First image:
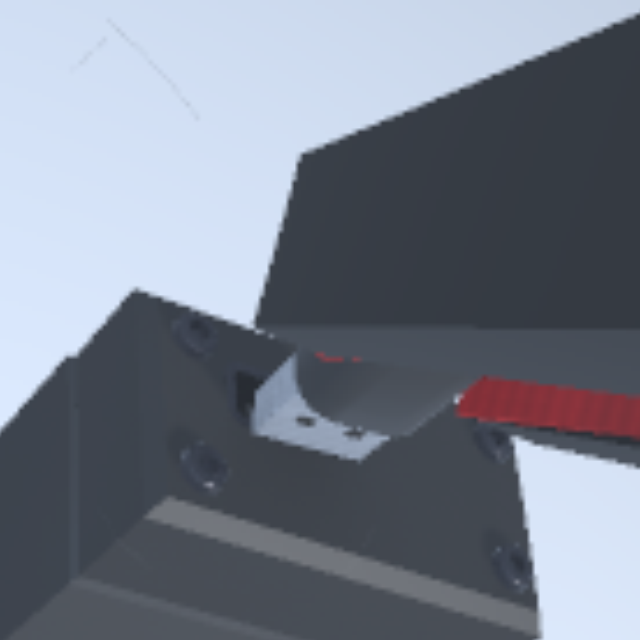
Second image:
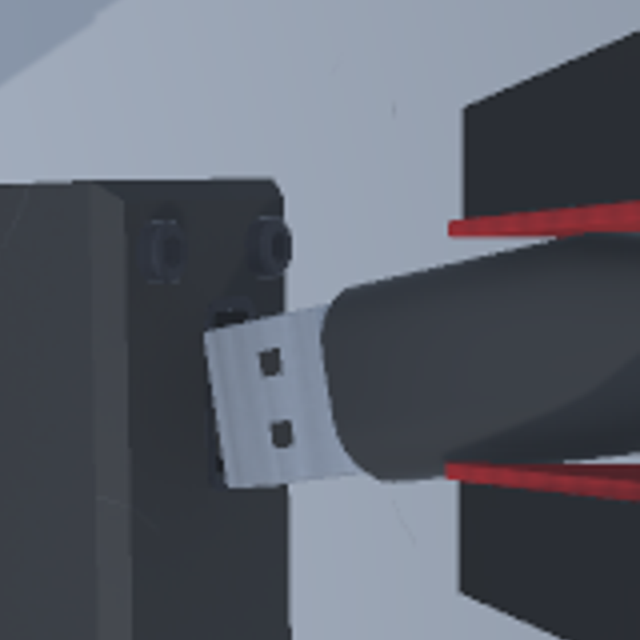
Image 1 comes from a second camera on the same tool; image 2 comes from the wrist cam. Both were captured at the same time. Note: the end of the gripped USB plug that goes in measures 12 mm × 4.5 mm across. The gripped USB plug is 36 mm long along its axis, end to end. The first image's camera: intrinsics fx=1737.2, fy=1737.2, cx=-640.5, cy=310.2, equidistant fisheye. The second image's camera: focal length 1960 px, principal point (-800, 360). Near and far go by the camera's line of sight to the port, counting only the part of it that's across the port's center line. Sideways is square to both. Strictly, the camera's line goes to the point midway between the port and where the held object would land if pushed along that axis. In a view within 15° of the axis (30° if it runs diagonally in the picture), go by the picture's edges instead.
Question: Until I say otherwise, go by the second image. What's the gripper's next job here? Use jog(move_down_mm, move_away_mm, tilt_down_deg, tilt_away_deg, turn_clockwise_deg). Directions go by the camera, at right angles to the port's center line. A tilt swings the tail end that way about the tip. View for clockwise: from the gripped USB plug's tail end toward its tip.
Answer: jog(-1.2, 2.7, 10, 15, -3)
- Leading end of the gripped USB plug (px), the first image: (307, 426)
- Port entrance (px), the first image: (288, 409)
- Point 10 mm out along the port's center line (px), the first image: (346, 353)
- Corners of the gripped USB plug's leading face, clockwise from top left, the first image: (255, 390), (362, 419), (359, 462), (250, 433)
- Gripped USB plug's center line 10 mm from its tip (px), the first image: (351, 388)
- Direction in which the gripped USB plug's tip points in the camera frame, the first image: [0.08, 0.40, 0.91]
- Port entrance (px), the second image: (231, 393)
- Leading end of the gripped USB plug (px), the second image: (235, 409)
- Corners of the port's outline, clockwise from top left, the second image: (212, 312), (248, 309), (250, 472), (215, 478)
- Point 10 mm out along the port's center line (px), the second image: (368, 397)
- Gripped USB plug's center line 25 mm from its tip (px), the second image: (556, 352)
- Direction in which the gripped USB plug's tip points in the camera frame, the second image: [-0.34, 0.17, 0.93]
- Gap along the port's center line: 1.7 mm
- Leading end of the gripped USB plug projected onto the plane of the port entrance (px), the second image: (213, 408)
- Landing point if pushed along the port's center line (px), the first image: (298, 435)
